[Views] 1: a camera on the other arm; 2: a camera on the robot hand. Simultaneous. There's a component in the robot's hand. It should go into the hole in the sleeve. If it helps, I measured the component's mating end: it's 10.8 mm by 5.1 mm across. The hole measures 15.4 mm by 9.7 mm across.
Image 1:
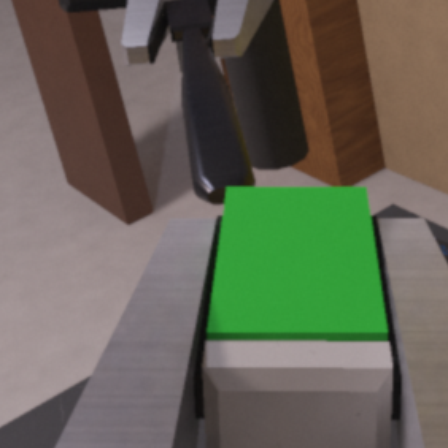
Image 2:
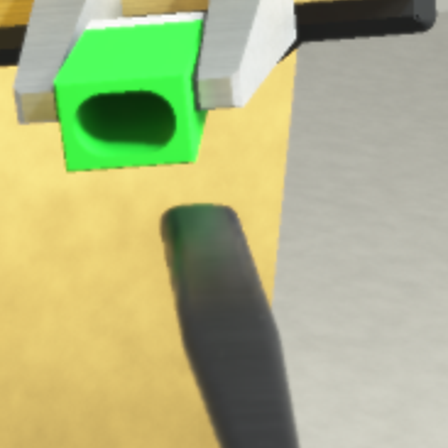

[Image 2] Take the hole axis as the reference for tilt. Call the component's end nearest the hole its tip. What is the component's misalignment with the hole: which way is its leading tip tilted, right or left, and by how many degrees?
Left, 8.2 degrees
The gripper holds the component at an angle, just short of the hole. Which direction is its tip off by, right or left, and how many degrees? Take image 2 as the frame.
Left, 8.2 degrees
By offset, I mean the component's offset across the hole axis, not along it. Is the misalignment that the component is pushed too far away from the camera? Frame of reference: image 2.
Yes
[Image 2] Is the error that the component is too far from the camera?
Yes
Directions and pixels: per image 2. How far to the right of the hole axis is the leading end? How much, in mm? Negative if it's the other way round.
13
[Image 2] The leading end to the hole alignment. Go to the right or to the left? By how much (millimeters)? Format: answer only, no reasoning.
13 mm left
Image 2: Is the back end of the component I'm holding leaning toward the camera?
Yes.
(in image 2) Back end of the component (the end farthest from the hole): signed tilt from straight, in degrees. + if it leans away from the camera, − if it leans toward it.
-3.3°
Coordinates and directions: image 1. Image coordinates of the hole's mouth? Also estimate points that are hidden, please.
[296, 229]
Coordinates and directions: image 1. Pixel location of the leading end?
[226, 195]
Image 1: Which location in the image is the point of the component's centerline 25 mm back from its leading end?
[214, 136]
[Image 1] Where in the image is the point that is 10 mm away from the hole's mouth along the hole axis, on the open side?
[296, 197]
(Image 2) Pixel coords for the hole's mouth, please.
[124, 123]
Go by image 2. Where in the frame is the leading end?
[196, 214]
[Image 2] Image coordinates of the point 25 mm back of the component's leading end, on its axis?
[214, 279]
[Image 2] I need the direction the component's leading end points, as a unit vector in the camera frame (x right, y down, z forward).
[-0.12, -0.36, 0.93]
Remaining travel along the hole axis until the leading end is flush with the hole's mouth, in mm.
24 mm
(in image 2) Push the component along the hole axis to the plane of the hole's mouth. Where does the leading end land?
[208, 161]
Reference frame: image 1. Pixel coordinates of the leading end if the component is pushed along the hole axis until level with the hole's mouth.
[216, 270]
